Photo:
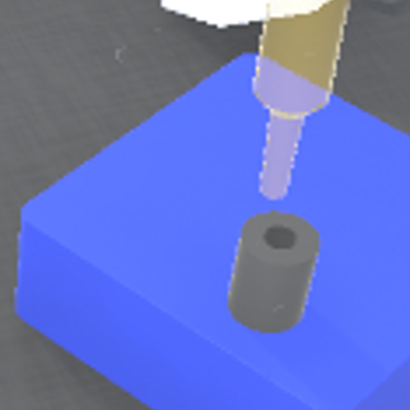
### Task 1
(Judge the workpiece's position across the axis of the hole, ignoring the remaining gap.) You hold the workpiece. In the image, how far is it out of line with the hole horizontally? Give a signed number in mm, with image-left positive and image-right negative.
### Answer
+3 mm
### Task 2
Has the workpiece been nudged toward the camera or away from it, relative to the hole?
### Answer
Toward it
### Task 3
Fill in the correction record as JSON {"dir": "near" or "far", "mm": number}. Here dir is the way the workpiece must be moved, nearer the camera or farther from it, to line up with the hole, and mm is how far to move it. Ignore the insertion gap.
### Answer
{"dir": "far", "mm": 11}
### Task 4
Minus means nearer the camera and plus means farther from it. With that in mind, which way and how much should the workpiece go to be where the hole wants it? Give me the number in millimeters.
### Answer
+11 mm
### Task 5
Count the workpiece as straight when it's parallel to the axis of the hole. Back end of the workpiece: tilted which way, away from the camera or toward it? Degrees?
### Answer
Away from the camera, 4.2°
